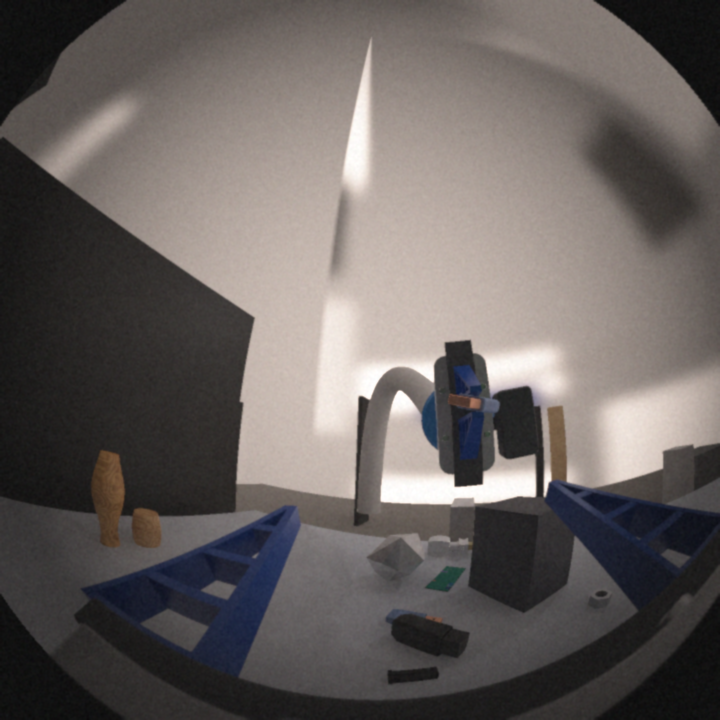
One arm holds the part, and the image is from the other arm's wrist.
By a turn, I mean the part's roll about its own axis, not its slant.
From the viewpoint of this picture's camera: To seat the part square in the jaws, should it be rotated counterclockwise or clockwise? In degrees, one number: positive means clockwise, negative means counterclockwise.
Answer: -18
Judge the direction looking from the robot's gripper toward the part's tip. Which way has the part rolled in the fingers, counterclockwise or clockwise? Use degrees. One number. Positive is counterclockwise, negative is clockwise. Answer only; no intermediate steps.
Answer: 18
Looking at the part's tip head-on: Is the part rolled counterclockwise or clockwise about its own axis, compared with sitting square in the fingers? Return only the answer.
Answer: Clockwise
